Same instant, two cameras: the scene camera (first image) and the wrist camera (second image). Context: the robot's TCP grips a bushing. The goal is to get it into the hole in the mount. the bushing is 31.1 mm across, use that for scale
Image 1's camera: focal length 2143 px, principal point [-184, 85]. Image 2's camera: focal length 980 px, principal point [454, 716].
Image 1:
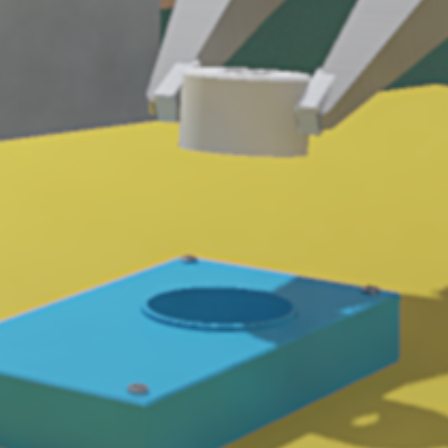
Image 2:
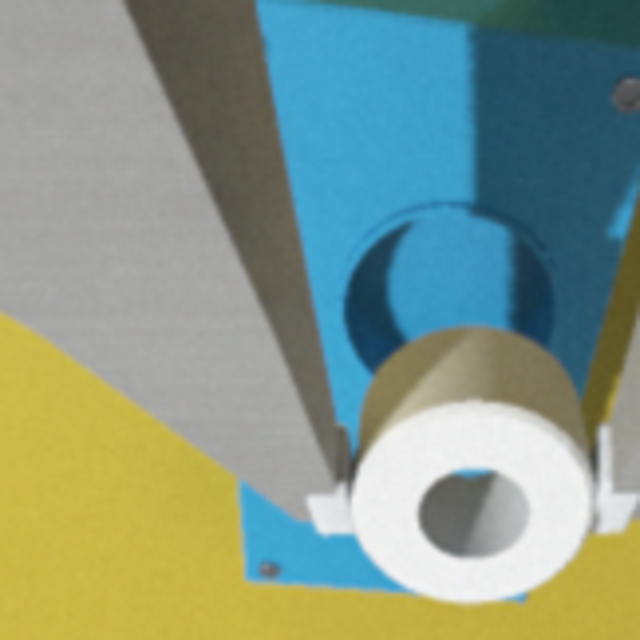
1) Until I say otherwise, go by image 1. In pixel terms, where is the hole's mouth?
[219, 305]
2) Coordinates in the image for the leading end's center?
[242, 150]
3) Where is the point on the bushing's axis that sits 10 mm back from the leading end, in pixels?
[245, 109]
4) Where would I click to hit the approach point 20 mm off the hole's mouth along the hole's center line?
[219, 225]
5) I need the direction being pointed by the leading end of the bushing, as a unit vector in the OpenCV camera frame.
[-0.05, 1.00, 0.06]
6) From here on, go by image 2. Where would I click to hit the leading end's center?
[470, 431]
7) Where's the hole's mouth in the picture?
[449, 318]
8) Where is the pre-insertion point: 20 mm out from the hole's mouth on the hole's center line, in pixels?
[450, 395]
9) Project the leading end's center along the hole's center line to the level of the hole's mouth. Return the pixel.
[466, 278]
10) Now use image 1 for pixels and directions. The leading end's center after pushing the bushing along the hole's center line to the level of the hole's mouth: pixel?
[241, 299]
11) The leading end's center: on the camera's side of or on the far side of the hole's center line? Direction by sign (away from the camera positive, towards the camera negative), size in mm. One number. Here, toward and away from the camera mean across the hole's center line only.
5.5
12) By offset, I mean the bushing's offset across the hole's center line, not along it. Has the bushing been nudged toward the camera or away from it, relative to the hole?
Away from it
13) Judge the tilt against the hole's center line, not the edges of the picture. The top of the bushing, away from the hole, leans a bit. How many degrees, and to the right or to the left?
3° to the right
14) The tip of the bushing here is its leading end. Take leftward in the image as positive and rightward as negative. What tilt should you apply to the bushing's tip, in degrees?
-3°
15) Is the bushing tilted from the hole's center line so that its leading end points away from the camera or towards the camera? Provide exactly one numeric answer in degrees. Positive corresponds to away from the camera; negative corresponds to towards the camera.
-7
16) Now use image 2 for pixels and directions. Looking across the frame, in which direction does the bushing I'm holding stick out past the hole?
To the right.
